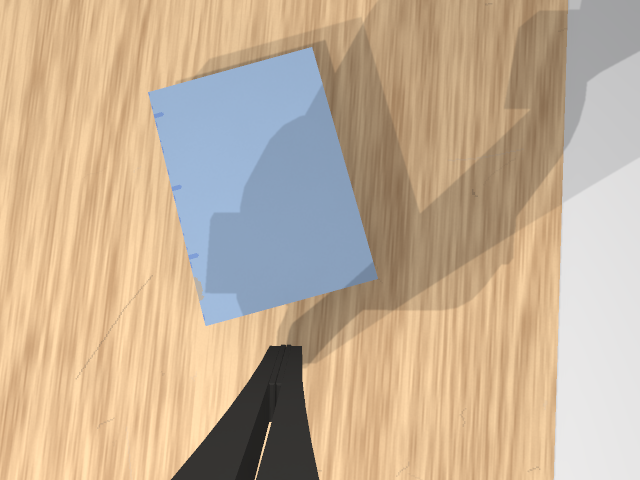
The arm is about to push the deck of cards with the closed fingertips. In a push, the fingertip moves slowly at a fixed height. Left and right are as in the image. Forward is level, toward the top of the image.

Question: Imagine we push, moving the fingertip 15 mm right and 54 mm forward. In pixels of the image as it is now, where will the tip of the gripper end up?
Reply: (330, 206)

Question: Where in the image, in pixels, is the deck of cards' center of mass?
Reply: (263, 188)

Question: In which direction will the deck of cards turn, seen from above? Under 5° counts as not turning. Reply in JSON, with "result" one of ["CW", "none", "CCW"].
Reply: {"result": "CCW"}
